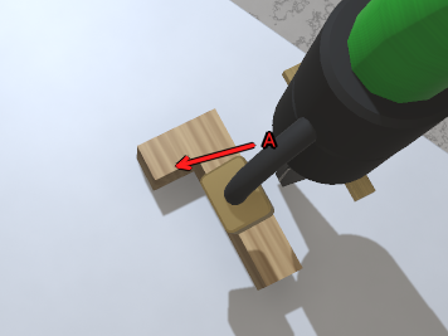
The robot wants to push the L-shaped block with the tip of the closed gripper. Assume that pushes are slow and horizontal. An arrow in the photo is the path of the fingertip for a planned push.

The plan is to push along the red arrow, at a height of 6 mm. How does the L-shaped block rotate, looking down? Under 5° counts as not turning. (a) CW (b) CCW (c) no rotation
b
